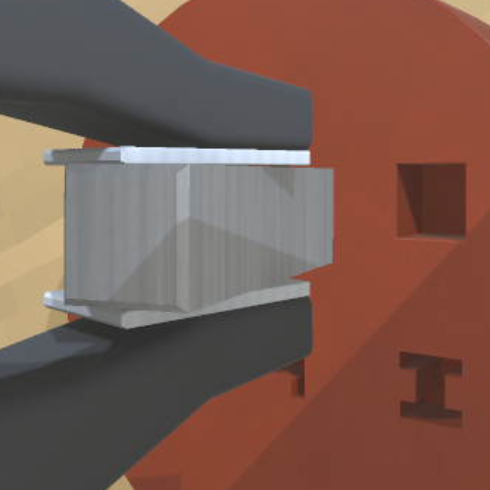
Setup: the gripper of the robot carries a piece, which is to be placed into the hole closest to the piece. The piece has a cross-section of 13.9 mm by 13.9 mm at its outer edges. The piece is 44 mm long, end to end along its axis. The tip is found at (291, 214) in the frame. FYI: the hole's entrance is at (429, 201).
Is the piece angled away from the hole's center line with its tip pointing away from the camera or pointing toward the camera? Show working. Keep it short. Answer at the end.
If it were straight, the piece would be seen about 36° from end-on
It's seen about 22° from end-on
Its tail end leans 36 - 22 = 14° toward the camera, so its tip points away from the camera
Final answer: Away
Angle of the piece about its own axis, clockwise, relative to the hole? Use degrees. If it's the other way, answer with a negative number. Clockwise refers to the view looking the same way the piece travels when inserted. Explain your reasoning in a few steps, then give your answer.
Across its tip, its midline runs from (291, 254) to (291, 174)
Matched to the hole, that would run from (291, 254) to (291, 174)
So it's rolled about 0°
Final answer: 0
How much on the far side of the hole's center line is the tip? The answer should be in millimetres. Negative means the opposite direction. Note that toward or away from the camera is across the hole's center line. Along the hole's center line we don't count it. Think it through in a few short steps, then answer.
Tip at (291, 214), hole at (429, 201)
Gap along the axis ≈ 49.2 mm
Pushed straight in, it lands at (427, 201)
Its miss has a component of 1.9 px away from the camera
Scale that way ≈ 4.35 px/mm
Offset = 1.9 / 4.35 = 0.4 mm
Final answer: 0.4
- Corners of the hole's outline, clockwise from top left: (396, 164), (465, 163), (465, 241), (396, 237)
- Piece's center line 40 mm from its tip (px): (144, 233)
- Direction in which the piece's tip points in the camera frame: [0.30, 0.01, 0.95]
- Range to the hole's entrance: 15.5 cm
